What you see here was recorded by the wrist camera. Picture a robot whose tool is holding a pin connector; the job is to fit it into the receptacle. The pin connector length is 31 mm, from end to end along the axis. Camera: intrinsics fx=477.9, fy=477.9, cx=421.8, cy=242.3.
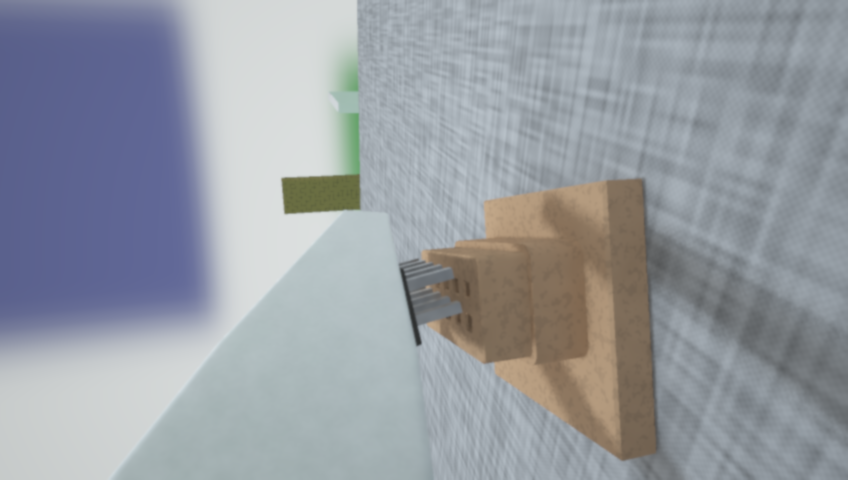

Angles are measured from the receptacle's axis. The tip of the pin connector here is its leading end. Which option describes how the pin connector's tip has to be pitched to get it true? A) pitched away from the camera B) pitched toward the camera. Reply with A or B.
A
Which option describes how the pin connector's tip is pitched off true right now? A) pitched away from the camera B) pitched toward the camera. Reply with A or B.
B
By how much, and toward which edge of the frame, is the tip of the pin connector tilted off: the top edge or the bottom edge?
10° toward the top edge
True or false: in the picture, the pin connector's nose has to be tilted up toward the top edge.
False
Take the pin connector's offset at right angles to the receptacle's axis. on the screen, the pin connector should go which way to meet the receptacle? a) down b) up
a
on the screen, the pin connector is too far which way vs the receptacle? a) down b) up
b
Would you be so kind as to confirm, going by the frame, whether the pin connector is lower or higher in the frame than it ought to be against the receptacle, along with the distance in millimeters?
Higher, 5 mm
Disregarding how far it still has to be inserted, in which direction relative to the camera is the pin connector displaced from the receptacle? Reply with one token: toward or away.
toward
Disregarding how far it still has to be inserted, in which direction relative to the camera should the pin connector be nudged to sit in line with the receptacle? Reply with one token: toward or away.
away
